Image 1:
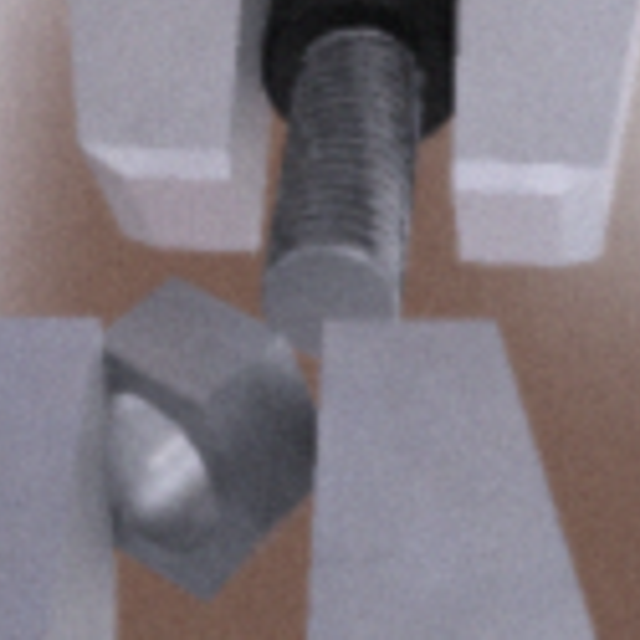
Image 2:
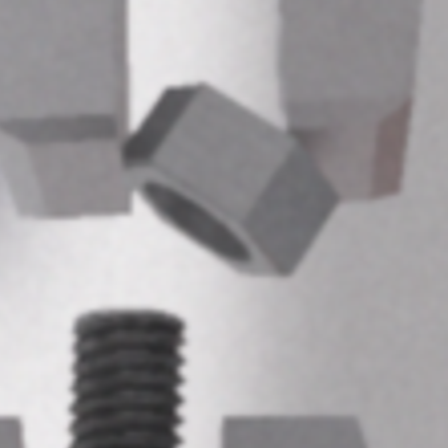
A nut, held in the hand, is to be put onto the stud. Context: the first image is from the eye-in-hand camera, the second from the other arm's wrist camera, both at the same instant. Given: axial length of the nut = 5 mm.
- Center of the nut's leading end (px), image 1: (235, 398)
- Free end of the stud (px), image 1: (329, 305)
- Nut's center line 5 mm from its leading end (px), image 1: (150, 471)
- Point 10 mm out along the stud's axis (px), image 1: (305, 481)
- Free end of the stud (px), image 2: (129, 321)
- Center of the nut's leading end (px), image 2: (197, 222)
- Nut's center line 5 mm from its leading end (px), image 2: (251, 143)
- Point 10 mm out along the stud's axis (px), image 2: (136, 127)
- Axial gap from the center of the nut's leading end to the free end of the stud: 5.1 mm
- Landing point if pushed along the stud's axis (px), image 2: (195, 323)
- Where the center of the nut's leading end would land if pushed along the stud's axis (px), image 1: (250, 312)

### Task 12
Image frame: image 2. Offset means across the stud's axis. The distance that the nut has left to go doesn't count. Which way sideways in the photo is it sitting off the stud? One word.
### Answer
right

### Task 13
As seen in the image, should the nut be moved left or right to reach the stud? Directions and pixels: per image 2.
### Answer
Left

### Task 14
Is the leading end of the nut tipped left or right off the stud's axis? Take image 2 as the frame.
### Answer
Left

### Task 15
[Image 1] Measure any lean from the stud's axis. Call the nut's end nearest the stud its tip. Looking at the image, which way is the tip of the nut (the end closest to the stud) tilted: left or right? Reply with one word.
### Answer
right

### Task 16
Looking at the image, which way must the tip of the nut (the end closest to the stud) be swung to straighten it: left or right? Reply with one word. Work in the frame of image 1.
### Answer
left
